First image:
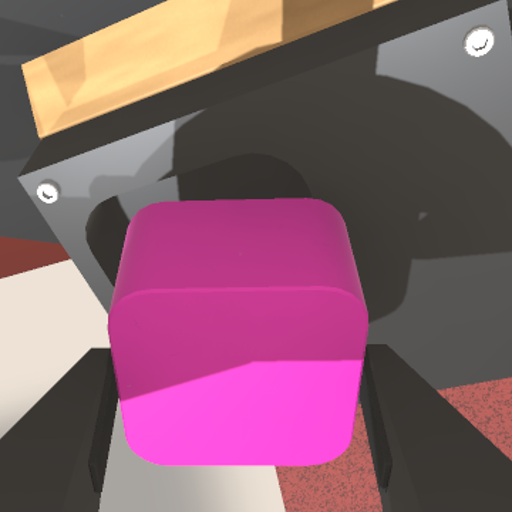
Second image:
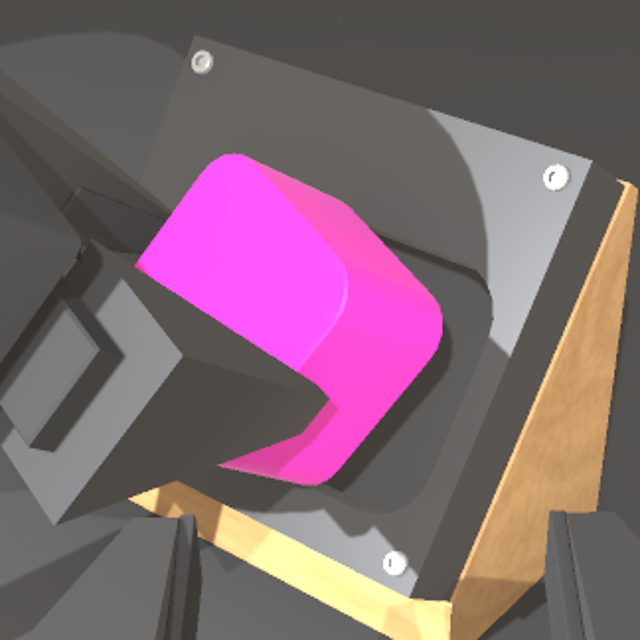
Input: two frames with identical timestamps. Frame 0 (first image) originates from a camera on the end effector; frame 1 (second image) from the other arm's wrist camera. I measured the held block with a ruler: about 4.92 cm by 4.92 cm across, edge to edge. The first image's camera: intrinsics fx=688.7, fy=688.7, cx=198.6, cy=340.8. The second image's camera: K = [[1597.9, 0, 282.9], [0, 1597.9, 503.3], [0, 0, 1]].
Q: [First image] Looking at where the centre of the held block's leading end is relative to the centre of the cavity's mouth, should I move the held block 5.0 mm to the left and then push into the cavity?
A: Not yet. Swing the held block's rear end 6° to the left and 4° further from the camera, pivoting on its leading end. Turn it 21° anticlockwise, as seen from its rear end. Then make that move, and push it straight in.
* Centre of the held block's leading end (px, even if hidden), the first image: [236, 290]
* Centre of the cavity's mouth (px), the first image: [218, 272]
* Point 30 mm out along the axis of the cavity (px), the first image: [202, 357]
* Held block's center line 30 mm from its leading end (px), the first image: [237, 375]
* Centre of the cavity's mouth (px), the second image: [350, 361]
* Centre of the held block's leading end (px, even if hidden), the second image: [319, 341]
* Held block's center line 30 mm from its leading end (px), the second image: [229, 310]
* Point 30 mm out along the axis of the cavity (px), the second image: [277, 336]
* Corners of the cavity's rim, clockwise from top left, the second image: [297, 199], [512, 279], [406, 533], [203, 435]
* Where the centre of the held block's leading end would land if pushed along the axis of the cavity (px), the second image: [335, 347]
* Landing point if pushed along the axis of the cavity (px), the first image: [239, 273]
